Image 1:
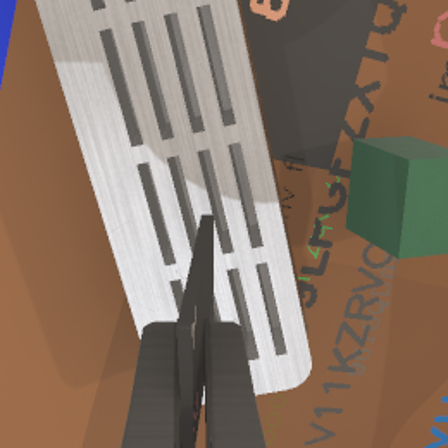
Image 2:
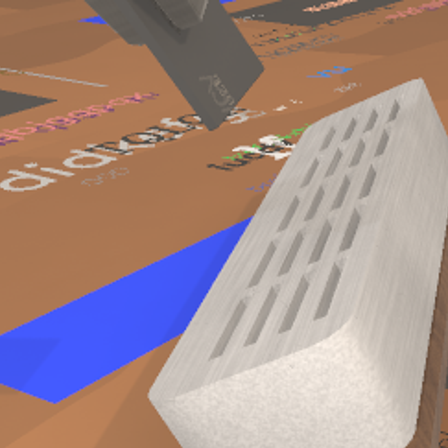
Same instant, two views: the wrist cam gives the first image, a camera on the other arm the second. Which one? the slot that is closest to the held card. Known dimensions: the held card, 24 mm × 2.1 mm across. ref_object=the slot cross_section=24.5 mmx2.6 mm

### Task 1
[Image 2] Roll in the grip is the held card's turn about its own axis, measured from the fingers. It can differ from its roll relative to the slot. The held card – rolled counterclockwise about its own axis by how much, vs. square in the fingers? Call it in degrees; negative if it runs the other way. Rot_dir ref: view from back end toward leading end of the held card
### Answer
0
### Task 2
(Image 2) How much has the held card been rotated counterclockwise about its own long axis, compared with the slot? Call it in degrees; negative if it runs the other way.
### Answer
-13
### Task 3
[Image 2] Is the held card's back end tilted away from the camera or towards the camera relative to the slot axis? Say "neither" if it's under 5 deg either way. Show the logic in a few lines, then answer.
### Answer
If it were straight, the held card would be seen about 83° from end-on
It's seen about 80° from end-on
Its back end leans 83 - 80 = 3° towards the camera, so its leading end points away from the camera
=> neither
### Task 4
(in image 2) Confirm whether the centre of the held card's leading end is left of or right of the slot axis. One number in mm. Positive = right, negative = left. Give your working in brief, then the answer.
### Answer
Leading end at [238, 99], slot at [323, 238]
Gap along the axis ≈ 30.0 mm
Pushed straight in, it lands at [315, 243]
Its miss has a component of 9.2 px left
Scale that way ≈ 5.05 px/mm
Offset = 9.2 / 5.05 = 1.8 mm
=> -1.8
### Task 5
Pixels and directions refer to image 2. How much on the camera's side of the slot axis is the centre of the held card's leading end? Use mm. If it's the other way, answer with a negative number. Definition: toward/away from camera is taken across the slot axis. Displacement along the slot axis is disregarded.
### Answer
0.5
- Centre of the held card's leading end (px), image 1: [207, 272]
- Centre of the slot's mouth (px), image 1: [216, 203]
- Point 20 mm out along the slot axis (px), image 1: [215, 242]
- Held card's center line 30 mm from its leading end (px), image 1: [187, 384]
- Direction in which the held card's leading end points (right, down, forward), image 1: [0.12, -0.50, 0.86]
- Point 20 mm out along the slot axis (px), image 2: [274, 144]
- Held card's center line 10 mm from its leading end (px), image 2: [204, 50]
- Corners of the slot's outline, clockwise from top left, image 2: [326, 218], [338, 213], [319, 260], [306, 265]
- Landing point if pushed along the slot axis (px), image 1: [210, 209]
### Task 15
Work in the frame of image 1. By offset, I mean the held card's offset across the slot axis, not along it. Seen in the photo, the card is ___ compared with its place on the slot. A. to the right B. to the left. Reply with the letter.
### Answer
B
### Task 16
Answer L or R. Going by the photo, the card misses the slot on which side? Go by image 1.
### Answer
L
